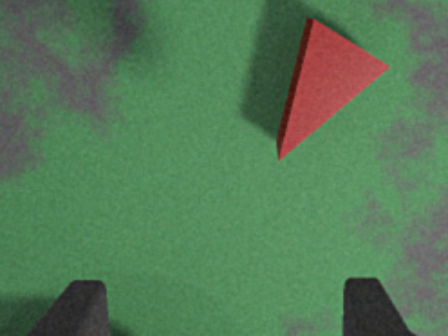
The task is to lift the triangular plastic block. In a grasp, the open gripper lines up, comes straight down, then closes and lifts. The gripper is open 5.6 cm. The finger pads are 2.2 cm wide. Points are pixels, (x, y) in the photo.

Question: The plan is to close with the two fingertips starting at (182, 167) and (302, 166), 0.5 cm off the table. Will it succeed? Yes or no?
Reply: No
